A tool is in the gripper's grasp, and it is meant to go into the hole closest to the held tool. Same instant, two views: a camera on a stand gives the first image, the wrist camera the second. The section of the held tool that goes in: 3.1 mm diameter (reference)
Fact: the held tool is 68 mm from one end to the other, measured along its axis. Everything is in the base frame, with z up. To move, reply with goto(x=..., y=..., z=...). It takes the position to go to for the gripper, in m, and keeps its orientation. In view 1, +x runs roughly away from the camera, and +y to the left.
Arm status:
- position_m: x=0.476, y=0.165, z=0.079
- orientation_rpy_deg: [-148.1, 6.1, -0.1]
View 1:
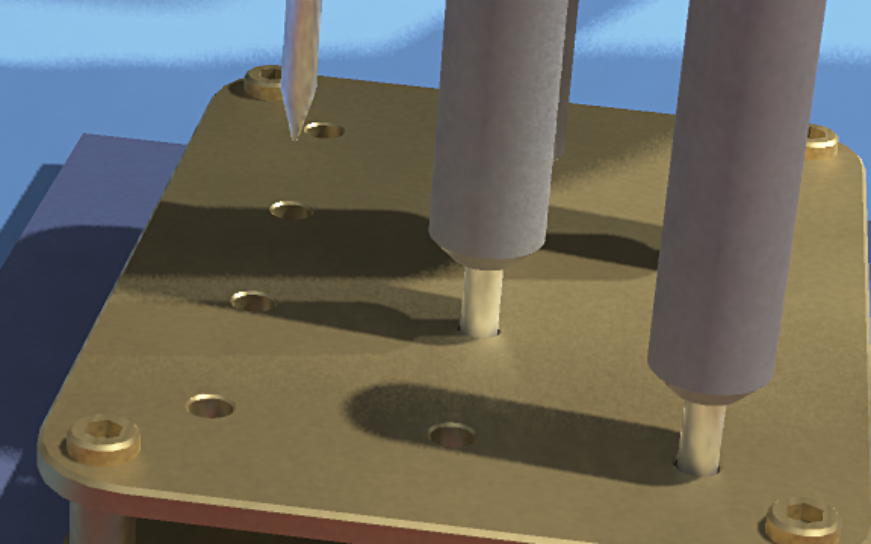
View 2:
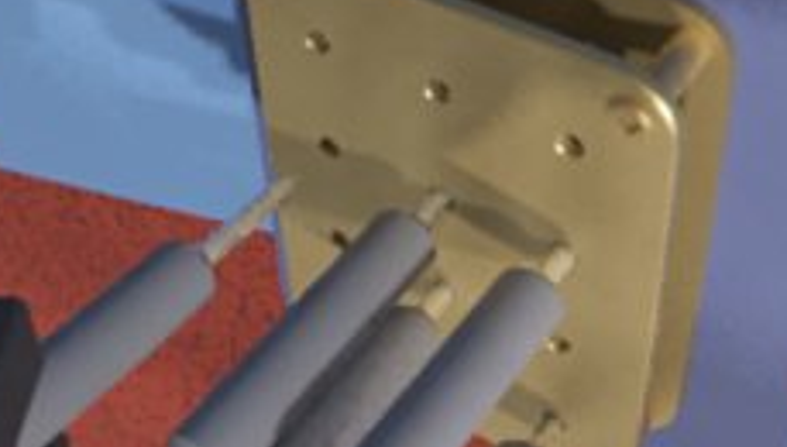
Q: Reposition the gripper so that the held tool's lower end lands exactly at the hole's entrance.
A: goto(x=0.476, y=0.165, z=0.072)
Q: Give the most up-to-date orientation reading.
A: [-148.1, 6.1, -0.1]
